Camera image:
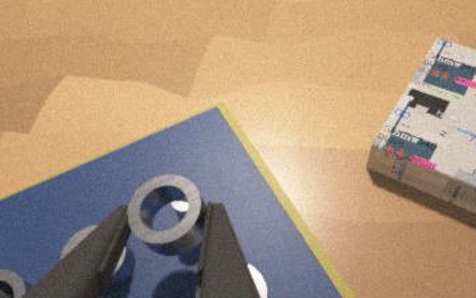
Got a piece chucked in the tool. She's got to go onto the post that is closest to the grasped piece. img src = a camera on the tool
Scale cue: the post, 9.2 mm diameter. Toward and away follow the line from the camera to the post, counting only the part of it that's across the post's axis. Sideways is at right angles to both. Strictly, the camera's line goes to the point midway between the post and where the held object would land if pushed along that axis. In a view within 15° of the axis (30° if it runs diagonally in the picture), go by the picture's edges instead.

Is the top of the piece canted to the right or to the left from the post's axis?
left

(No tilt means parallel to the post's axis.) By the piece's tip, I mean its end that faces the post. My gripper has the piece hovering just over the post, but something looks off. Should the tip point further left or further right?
Further left.

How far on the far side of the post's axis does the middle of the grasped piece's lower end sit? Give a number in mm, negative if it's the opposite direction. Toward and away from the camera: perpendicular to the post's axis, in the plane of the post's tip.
-11.1

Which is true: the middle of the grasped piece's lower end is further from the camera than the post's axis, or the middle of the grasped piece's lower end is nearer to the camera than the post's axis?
nearer

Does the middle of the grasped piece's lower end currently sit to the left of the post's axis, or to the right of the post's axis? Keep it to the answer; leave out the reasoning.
left

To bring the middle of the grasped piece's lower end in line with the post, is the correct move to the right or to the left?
right

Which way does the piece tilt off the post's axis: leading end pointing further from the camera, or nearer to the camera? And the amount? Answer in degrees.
2° further

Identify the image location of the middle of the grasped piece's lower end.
[175, 222]

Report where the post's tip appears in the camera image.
[183, 200]

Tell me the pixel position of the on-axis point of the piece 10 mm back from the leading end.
[165, 209]

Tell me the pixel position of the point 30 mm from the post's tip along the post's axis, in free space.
[164, 148]

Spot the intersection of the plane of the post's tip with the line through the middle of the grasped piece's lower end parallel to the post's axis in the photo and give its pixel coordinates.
[178, 230]

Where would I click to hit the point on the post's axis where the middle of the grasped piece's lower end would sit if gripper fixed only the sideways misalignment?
[180, 191]
